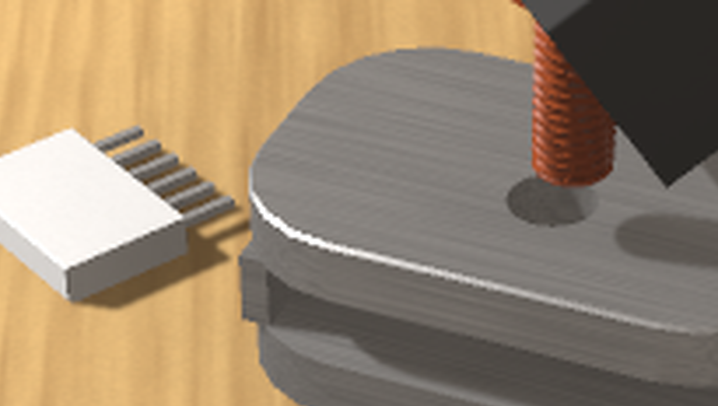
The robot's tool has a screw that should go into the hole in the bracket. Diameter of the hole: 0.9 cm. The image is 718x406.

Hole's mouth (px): [552, 200]
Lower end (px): [573, 166]
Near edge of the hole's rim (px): [552, 226]
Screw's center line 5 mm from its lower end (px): [574, 120]
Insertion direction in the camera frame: [0.02, 0.71, 0.71]
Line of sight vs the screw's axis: 57 degrees
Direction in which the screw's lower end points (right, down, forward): [0.02, 0.71, 0.71]
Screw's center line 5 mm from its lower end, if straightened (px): [574, 120]
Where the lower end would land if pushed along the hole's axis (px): [571, 225]
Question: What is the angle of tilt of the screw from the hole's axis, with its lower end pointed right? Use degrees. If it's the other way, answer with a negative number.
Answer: 0
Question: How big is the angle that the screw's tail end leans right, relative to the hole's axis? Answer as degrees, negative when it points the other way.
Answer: 0
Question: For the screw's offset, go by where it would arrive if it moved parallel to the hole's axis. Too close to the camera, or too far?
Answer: Too close.
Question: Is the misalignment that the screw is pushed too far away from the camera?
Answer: No
